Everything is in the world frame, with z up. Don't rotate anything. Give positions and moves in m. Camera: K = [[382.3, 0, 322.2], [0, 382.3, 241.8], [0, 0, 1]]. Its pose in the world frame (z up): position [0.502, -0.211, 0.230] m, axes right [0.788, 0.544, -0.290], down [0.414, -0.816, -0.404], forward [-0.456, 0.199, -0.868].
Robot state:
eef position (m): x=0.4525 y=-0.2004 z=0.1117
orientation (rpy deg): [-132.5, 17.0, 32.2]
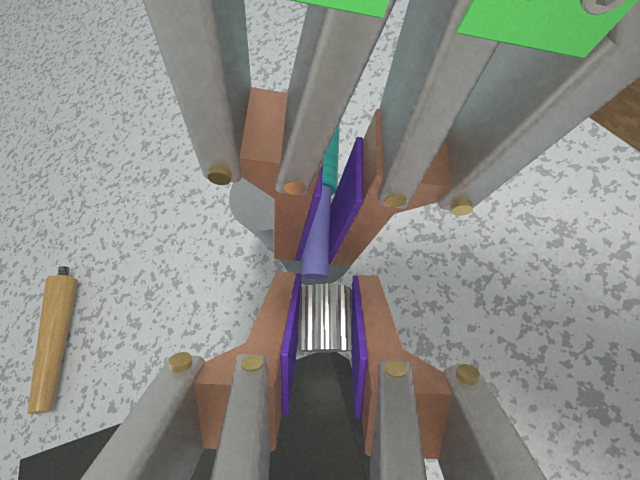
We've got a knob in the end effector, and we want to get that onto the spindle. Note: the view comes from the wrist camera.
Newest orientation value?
[-132.5, 17.0, 32.2]
